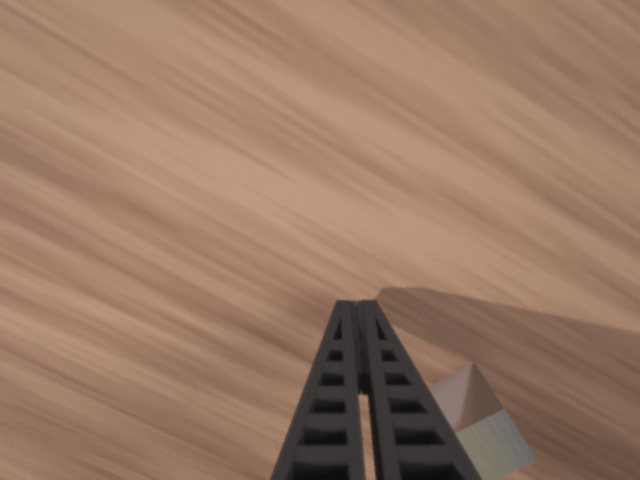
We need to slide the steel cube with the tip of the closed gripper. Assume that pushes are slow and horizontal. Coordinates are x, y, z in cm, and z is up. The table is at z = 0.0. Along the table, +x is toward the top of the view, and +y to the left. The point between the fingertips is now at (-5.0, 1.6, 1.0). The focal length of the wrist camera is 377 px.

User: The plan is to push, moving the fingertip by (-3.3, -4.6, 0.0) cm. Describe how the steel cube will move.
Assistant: It slides, and turns clockwise by about 35° (seen from above).
